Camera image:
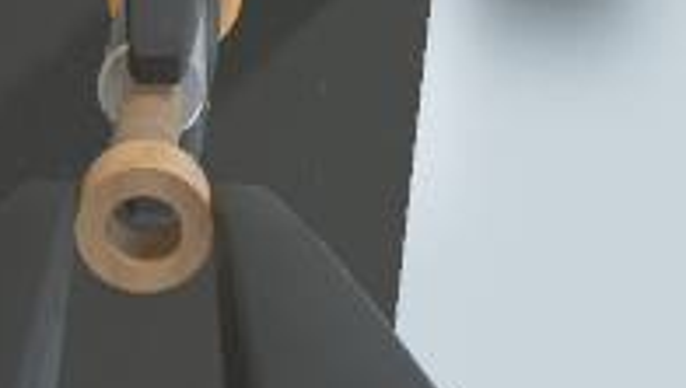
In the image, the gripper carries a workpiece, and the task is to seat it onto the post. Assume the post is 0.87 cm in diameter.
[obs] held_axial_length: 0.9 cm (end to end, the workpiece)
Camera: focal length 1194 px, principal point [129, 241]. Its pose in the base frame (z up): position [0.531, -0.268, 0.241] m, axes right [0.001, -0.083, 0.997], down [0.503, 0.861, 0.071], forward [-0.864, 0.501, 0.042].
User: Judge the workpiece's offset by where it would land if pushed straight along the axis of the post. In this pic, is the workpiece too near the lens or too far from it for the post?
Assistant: Too far
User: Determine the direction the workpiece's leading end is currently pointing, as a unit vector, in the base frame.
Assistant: [-1.00, 0.08, 0.03]
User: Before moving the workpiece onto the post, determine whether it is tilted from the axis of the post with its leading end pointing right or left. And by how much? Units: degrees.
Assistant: left, 2°
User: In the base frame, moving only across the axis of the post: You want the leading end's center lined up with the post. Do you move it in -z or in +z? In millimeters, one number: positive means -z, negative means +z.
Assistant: 0.7
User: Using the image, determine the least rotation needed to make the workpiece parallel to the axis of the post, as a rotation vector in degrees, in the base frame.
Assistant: [0, 2, 0]
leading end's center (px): [144, 199]
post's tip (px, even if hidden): [143, 159]
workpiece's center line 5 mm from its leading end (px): [144, 215]
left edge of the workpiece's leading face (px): [80, 193]
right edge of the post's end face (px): [164, 161]
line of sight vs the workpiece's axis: 24°
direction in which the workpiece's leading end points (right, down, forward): [0.02, -0.43, 0.90]
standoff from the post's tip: 1.3 mm
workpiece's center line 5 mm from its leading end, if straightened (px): [142, 216]
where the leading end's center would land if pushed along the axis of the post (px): [145, 195]
